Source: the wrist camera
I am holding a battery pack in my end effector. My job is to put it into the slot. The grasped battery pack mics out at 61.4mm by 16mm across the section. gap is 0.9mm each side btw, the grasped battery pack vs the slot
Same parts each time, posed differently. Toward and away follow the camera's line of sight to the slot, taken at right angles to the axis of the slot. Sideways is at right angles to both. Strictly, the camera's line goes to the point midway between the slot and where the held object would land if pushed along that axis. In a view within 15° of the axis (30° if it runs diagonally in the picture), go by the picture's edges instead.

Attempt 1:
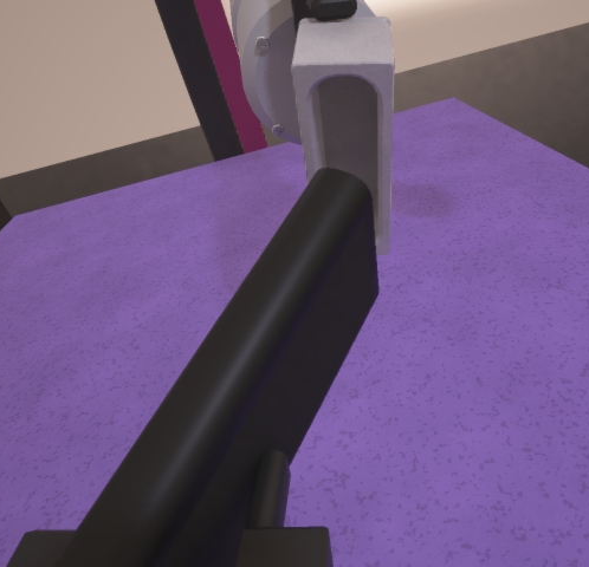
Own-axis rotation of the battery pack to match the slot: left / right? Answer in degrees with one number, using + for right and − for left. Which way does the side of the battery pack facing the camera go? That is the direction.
0
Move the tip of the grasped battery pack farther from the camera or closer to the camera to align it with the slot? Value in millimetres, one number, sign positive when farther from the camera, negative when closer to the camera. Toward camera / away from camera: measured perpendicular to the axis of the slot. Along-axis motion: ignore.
-8.8
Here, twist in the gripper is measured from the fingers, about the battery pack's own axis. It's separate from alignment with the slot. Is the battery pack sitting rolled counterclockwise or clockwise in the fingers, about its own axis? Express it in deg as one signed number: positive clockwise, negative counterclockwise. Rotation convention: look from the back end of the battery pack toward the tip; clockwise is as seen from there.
-2
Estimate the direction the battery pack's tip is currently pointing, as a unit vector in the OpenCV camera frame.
[0.43, -0.80, 0.43]

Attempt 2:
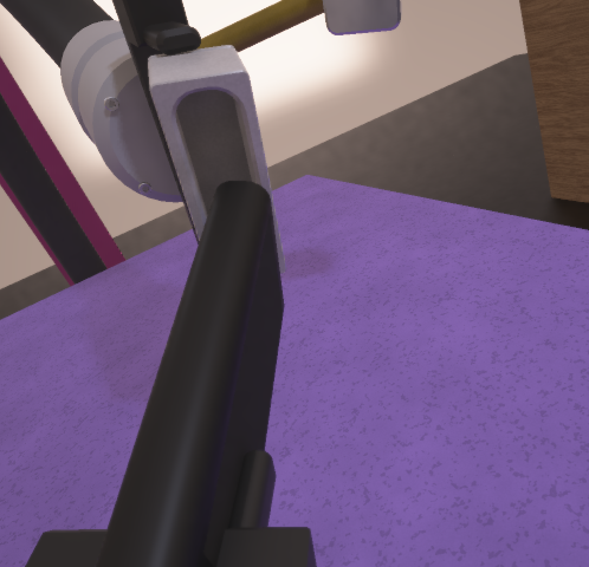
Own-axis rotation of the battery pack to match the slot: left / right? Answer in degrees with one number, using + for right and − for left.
-4
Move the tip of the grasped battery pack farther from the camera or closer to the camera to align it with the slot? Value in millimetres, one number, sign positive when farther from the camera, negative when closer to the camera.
-20.1
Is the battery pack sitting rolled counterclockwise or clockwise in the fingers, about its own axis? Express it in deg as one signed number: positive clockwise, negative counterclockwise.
4
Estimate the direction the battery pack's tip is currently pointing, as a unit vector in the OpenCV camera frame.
[-0.01, -0.74, 0.67]

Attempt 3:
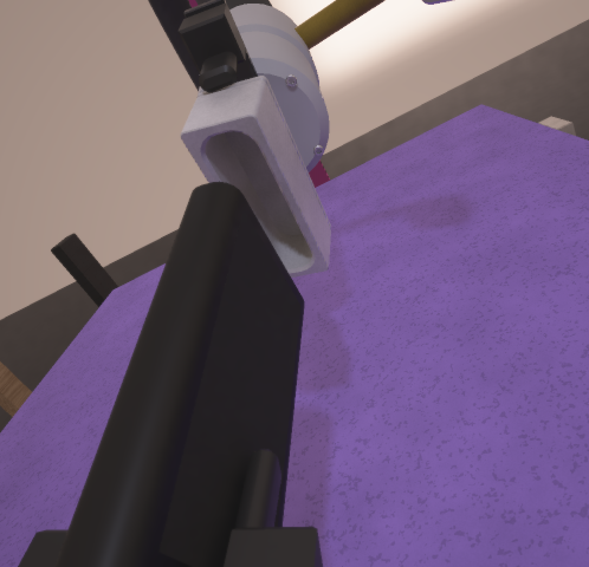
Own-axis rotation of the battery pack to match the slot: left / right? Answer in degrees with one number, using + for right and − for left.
0
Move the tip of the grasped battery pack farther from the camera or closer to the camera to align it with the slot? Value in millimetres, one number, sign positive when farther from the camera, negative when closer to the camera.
-0.3
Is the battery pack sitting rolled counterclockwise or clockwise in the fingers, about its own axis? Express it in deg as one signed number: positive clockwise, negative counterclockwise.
-14
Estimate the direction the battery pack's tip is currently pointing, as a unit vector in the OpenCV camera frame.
[-0.01, -0.75, 0.67]

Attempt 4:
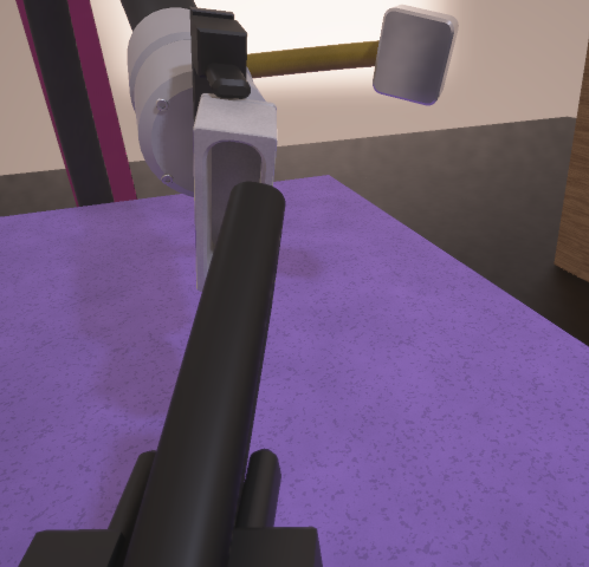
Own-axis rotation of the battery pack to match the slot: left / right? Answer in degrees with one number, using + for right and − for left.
0
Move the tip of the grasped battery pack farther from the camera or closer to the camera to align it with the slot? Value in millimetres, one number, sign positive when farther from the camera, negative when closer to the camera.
4.0
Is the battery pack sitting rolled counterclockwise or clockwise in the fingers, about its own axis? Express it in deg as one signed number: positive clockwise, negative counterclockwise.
14
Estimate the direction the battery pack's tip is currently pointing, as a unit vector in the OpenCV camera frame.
[-0.01, -0.74, 0.67]

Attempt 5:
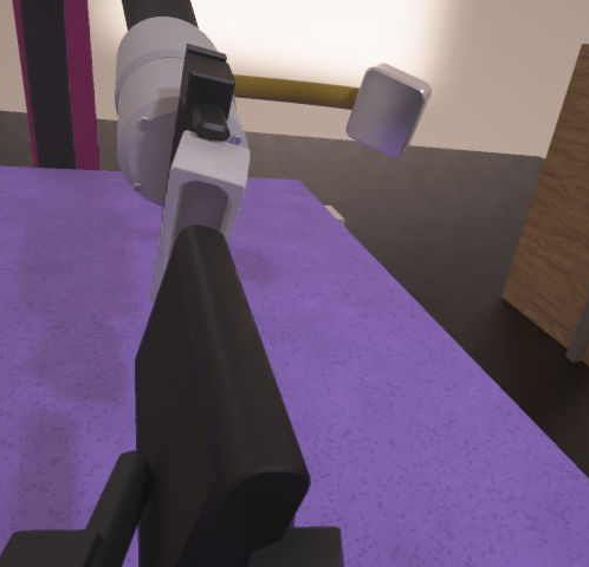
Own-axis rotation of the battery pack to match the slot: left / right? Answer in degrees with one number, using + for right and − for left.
-8
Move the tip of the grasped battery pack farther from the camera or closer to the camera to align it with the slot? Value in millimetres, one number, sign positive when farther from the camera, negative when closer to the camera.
4.3
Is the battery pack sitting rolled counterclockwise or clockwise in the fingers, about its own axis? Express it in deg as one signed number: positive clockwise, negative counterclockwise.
29
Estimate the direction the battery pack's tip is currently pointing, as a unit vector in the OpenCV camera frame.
[-0.38, -0.50, 0.78]

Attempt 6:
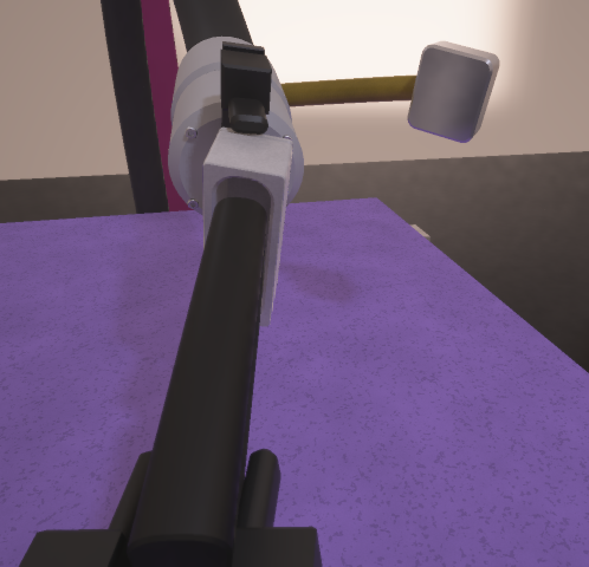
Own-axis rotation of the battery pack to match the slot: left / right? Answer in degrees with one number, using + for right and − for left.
1
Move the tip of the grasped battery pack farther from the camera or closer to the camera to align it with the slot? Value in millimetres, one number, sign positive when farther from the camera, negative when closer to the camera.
2.6
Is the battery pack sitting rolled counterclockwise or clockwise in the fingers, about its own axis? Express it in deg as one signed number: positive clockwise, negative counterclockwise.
12
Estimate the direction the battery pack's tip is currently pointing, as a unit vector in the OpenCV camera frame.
[-0.09, -0.66, 0.75]

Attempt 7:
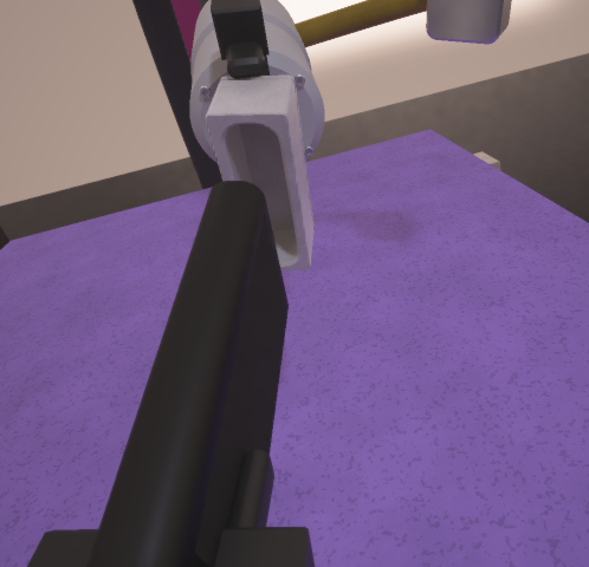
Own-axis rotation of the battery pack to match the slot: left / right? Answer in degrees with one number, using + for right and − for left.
0
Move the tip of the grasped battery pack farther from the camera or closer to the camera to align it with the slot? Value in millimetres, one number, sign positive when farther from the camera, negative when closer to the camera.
0.0
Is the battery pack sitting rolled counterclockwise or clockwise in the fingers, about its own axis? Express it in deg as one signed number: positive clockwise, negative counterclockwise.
0
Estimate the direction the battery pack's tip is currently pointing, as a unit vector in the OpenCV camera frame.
[-0.01, -0.74, 0.67]

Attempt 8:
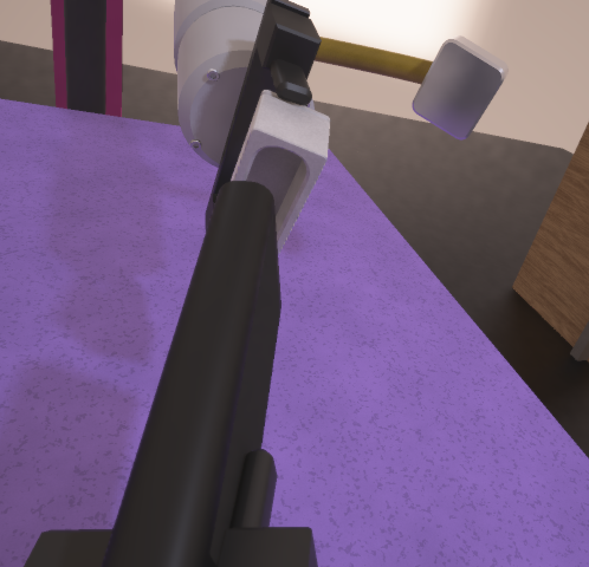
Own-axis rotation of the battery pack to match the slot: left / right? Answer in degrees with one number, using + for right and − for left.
22
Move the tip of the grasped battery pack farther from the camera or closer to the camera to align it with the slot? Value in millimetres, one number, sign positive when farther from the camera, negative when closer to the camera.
6.1
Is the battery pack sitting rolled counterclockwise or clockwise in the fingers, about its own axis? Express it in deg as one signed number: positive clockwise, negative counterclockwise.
6
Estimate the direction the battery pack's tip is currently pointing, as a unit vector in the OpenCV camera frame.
[-0.01, -0.74, 0.67]
